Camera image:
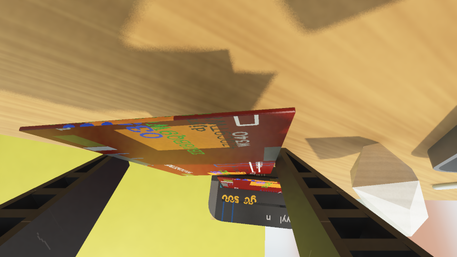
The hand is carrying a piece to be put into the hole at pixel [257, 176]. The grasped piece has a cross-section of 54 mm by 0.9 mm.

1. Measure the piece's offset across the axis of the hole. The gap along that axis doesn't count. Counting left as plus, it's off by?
24 mm

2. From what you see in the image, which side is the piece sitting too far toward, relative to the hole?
The left

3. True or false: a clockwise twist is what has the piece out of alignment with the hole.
False

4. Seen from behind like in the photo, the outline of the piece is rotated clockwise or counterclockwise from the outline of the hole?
counterclockwise

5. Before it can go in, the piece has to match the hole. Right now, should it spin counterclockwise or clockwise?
clockwise

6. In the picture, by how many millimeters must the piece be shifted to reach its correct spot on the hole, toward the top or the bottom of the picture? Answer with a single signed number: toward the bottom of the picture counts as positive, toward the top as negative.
-5 mm

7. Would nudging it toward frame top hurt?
No

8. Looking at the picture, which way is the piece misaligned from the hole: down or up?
Down

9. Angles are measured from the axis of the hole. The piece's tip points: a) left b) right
b

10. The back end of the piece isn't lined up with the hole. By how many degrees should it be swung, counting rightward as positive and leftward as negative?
+6.1°

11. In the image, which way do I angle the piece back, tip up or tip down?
Tip down
